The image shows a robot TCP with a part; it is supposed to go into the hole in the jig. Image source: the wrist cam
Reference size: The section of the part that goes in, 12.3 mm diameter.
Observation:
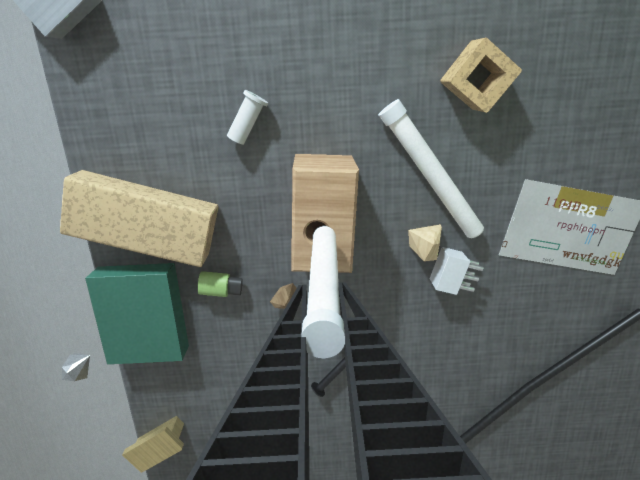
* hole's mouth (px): (316,232)
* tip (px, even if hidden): (324,236)
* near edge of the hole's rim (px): (316,221)
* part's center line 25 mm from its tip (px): (324,253)
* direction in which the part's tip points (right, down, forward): [0.02, -0.35, 0.94]
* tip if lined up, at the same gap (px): (317,236)
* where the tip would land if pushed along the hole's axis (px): (324,232)
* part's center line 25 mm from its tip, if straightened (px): (326,253)
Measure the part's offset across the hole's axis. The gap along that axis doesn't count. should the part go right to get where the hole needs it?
no
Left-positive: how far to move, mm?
4 mm
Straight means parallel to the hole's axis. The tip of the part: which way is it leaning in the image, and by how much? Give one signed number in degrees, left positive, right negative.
-2°
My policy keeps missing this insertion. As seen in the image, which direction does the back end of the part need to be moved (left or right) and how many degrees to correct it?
Right, 2 degrees
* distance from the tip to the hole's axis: 4 mm
